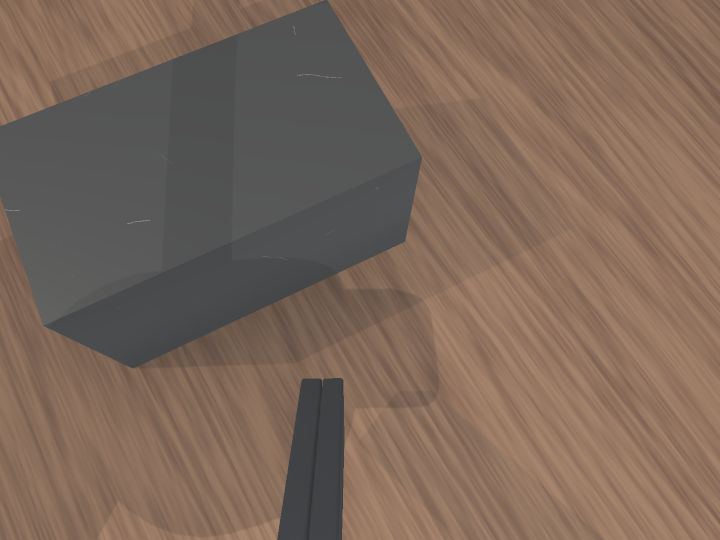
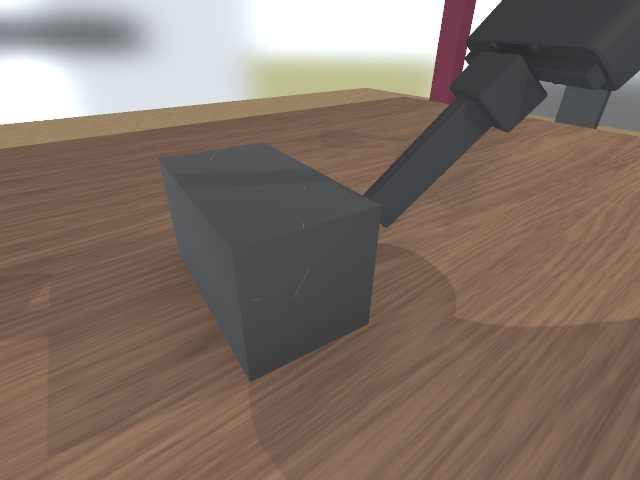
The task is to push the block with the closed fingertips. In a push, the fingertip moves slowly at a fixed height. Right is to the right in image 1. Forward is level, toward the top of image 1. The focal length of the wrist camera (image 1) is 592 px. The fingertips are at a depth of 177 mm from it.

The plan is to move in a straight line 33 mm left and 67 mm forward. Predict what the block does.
It slides along with almost no turn.

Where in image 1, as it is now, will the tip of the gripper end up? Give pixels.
(229, 204)

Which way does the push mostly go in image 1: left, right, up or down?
up

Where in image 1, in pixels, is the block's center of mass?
(223, 195)

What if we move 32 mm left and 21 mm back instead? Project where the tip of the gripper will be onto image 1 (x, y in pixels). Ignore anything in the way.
(211, 485)

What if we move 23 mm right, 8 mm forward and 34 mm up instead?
(410, 361)

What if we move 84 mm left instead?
(40, 408)

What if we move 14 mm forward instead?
(324, 361)

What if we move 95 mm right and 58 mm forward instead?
(612, 231)
